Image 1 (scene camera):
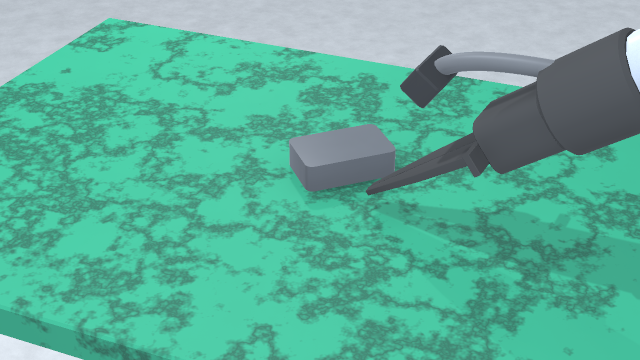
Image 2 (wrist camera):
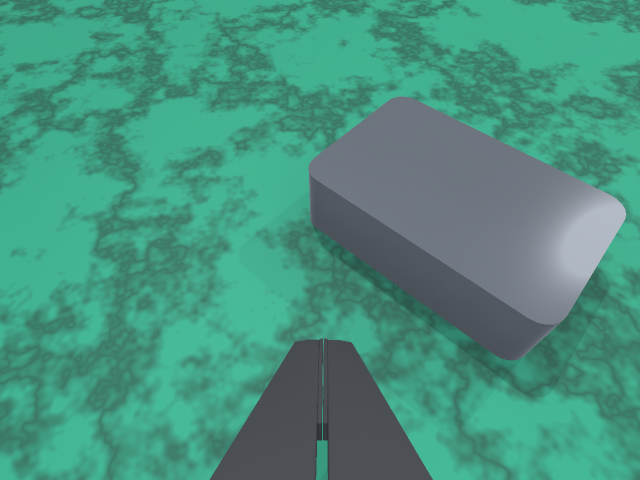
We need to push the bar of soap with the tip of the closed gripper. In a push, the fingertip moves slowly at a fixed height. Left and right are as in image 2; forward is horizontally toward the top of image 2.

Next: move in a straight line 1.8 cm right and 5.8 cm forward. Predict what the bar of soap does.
It slides, and turns clockwise by about 25° (seen from above).

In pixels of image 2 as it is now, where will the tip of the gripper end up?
(373, 183)

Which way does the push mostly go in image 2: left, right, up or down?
up

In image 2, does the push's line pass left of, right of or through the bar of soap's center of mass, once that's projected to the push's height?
Left of it

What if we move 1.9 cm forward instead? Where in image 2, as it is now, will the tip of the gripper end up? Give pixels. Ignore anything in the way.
(322, 282)
